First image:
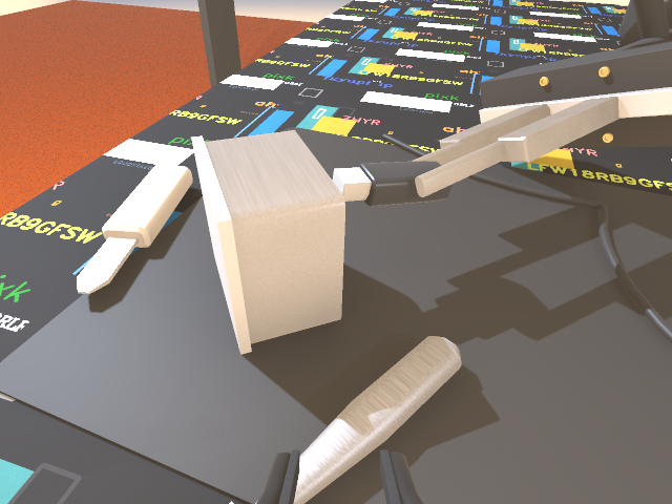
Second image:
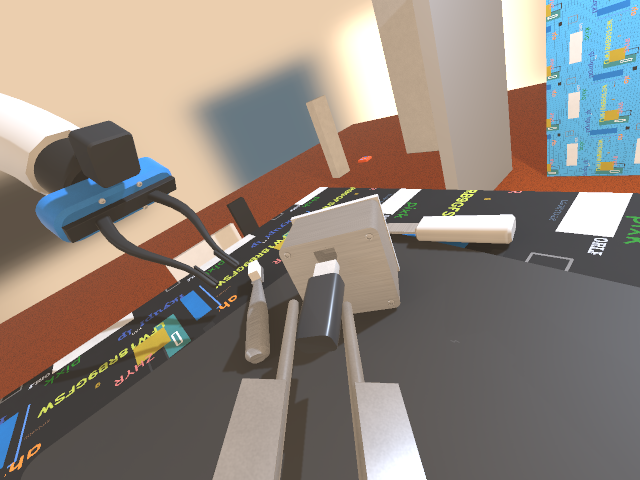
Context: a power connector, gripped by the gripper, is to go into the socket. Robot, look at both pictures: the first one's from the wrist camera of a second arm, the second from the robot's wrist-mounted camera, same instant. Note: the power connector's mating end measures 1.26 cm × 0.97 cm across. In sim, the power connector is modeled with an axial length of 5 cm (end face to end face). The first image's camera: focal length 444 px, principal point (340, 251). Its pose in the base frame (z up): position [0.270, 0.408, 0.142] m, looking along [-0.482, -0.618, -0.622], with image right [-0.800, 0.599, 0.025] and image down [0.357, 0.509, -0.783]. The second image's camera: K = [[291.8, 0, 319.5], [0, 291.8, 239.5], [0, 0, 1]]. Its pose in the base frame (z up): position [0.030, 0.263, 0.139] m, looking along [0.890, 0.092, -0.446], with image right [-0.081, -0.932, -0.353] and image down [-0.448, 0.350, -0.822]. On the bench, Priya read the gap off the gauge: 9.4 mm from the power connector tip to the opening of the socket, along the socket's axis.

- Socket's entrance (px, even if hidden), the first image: (318, 189)
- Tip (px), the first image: (337, 186)
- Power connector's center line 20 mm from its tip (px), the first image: (380, 183)
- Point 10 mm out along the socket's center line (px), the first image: (341, 185)
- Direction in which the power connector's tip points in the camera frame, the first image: [-0.93, 0.11, -0.36]
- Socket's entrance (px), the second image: (326, 256)
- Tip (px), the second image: (329, 267)
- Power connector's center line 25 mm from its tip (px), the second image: (323, 300)
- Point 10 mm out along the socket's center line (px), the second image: (323, 266)
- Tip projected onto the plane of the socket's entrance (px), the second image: (331, 257)
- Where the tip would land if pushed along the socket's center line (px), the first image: (316, 190)
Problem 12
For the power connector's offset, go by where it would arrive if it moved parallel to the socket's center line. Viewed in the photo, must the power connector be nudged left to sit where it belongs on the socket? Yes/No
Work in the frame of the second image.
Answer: Yes
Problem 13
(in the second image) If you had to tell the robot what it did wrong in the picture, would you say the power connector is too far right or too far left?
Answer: I'd say it's too far right.
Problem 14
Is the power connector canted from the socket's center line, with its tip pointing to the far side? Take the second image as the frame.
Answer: No
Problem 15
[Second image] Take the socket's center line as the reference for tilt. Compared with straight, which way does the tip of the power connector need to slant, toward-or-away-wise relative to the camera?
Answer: Away from the camera
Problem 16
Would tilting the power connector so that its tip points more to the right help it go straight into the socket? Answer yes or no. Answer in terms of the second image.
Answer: yes
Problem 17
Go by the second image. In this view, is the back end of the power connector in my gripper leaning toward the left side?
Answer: No
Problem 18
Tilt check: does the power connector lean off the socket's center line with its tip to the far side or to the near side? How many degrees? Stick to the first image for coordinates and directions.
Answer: 2.8° to the near side
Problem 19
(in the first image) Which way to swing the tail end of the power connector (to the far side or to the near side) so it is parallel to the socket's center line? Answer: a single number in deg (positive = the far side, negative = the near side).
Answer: -2.8
